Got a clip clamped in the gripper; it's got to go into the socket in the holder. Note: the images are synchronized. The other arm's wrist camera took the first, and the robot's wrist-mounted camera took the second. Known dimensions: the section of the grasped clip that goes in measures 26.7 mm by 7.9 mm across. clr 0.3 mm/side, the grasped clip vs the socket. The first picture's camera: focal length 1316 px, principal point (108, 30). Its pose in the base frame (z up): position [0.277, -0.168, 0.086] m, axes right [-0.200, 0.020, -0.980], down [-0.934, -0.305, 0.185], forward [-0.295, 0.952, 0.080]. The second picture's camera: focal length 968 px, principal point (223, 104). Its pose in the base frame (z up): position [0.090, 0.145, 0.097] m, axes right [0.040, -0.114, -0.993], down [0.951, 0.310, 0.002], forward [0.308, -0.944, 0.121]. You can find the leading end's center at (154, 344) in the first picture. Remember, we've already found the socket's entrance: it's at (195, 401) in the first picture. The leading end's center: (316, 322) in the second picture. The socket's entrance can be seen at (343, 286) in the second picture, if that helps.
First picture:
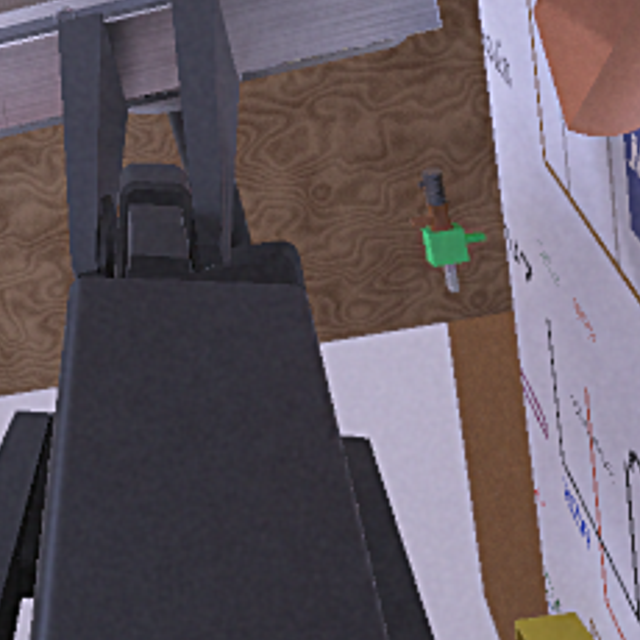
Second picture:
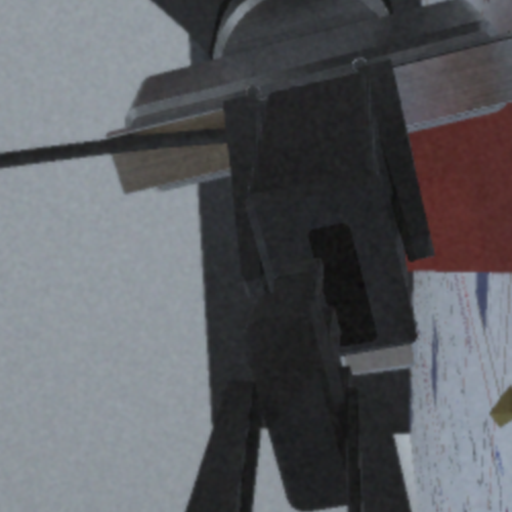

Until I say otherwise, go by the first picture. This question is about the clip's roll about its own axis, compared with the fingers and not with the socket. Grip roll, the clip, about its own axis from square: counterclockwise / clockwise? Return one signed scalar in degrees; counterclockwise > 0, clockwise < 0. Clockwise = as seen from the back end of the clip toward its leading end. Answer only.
17

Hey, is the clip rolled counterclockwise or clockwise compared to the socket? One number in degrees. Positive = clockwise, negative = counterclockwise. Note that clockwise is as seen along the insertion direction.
-1

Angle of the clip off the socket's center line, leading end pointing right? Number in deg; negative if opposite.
1

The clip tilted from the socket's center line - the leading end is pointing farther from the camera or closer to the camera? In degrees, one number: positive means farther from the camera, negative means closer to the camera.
-10

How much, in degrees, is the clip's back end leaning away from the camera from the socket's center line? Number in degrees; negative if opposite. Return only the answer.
10
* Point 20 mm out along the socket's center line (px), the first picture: (189, 315)
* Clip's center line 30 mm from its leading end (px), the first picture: (150, 272)
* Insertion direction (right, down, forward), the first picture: [-0.03, 0.31, -0.95]
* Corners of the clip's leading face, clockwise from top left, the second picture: (280, 266), (321, 257), (353, 377), (312, 385)
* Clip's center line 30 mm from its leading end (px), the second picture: (304, 390)
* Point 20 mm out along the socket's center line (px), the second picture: (344, 339)
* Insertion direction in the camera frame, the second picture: [0.11, -0.31, 0.94]
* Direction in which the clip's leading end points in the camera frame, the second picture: [0.16, -0.14, 0.98]
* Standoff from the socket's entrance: 15.8 mm
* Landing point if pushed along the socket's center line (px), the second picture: (318, 281)
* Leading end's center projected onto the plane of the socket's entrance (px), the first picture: (155, 415)

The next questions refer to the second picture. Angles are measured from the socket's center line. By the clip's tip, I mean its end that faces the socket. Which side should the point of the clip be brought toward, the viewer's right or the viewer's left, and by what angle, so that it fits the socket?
The viewer's left, 3°

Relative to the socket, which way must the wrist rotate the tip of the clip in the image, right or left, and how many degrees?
Left, 3 degrees
